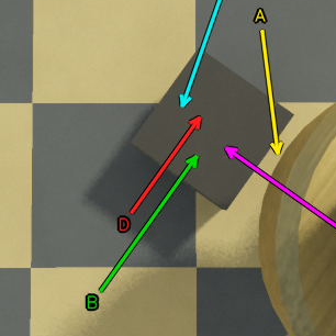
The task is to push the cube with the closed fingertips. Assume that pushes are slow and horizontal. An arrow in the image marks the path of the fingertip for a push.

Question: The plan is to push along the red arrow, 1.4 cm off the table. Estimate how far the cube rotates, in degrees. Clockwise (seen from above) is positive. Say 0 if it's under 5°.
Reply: 32
